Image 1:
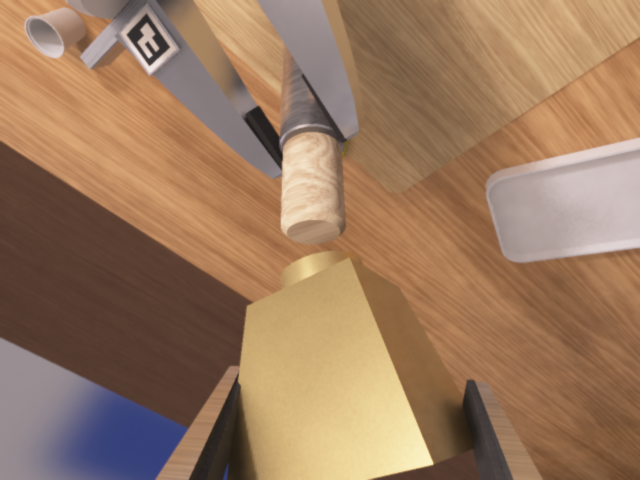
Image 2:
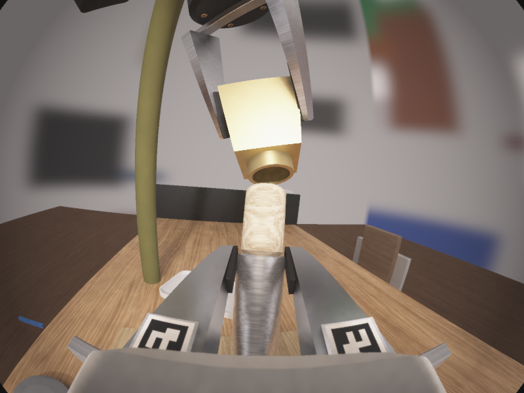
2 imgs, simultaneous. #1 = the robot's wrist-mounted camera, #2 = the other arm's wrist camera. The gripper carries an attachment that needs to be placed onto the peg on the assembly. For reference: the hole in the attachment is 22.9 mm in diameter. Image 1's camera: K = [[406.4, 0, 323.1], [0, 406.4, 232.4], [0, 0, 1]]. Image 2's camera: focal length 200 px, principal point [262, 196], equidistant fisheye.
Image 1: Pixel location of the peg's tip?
[313, 232]
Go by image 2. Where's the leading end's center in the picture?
[271, 176]
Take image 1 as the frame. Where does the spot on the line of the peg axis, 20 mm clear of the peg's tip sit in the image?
[314, 289]
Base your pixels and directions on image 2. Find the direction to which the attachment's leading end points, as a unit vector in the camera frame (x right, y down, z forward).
[0.11, 0.93, -0.36]
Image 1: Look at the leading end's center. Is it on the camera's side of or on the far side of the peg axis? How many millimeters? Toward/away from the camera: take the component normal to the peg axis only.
far side, 7.2 mm
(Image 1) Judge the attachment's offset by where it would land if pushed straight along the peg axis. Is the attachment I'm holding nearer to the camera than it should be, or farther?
It's farther than it should be.
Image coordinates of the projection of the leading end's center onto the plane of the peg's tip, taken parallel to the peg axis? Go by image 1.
[320, 242]
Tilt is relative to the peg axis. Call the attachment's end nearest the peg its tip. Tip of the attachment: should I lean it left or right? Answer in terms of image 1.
Right.
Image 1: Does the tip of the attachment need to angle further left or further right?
Further right
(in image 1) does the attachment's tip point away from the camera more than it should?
yes
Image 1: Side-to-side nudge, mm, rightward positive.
-2.4 mm
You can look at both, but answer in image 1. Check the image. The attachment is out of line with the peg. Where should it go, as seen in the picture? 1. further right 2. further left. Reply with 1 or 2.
2
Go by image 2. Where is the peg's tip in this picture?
[266, 188]
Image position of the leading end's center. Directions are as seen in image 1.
[321, 270]
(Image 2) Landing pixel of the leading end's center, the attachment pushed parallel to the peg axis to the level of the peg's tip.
[270, 193]
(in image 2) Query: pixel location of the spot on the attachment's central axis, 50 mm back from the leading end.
[262, 115]
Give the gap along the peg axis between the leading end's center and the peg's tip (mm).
10.8 mm
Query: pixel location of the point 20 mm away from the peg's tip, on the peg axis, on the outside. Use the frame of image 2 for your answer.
[268, 156]
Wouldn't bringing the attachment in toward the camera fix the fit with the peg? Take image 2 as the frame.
Yes
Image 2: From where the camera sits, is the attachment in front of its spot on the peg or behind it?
behind
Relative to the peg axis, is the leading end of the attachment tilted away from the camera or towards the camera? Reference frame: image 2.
towards
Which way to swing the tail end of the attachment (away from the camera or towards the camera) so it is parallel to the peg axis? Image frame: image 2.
towards
